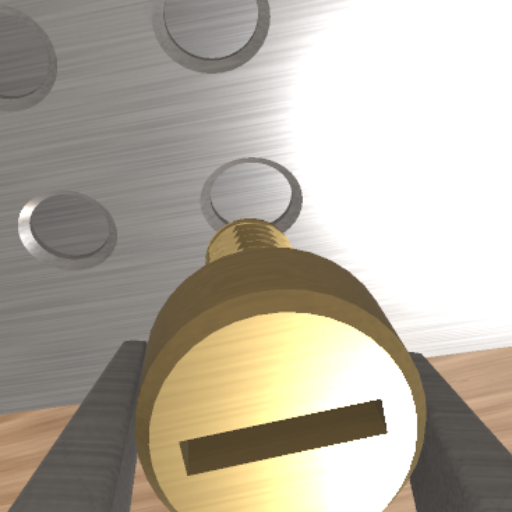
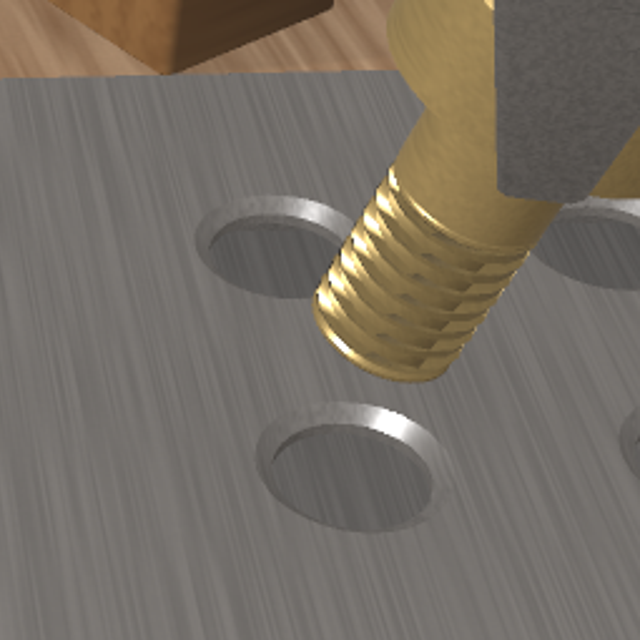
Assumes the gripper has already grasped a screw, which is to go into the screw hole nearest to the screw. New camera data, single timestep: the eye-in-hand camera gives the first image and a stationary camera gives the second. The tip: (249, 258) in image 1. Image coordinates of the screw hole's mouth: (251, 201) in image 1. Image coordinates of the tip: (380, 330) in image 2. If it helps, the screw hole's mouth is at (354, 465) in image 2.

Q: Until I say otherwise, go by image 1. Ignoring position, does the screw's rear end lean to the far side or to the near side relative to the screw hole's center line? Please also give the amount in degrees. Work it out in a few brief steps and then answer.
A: Tip at (249, 258)
30 mm back along its center line: (268, 357)
If it were straight, that would be at (256, 411)
The difference has a component of 45.5 px to the near side
At about 5.48 px/mm, that's 45.5 / 5.48 = 8.3 mm
Its rear end leans asin(8.3 / 30) = 16° that way, so its tip points to the far side
So: 16° to the near side

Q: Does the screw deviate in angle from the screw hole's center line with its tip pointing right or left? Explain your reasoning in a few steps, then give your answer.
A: Tip at (249, 258)
30 mm back along its center line: (268, 357)
If it were straight, that would be at (256, 411)
The difference has a component of 15.0 px right
At about 7.87 px/mm, that's 15.0 / 7.87 = 1.9 mm
Its rear end leans asin(1.9 / 30) = 4° that way, so its tip points left
So: left

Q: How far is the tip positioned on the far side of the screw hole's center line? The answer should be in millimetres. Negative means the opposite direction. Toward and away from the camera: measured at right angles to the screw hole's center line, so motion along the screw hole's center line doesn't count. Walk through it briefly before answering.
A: Image 1: tip at (249, 258), screw hole at (251, 201)
Image 2: tip at (380, 330), screw hole at (354, 465)
Let g be the gap along the axis, d the offset away from image 1's camera, and s the offset to the right in image 1
s ≈ -1.0 mm
In image 1 it looks 10.0 mm out along the axis: 0.56 g + 0.83 d + 0.01 s = 10.0
In image 2 it looks 13.8 mm out along the axis: 0.76 g - 0.14 d - 0.63 s = 13.8
Solving: g = 17.4 mm, d = 0.3 mm
So: 0.3

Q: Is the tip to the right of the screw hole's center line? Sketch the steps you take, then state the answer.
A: Tip at (249, 258), screw hole at (251, 201)
Gap along the axis ≈ 17.3 mm
Pushed straight in, it lands at (246, 203)
Its miss has a component of 4.8 px left
Scale that way ≈ 4.89 px/mm
Offset = 4.8 / 4.89 = 1.0 mm
So: no
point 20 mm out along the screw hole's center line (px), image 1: (255, 267)
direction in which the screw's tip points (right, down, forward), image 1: [-0.03, -0.15, 0.99]
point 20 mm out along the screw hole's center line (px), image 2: (389, 315)
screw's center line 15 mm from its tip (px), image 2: (452, 220)
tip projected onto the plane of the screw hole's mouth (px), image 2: (350, 459)
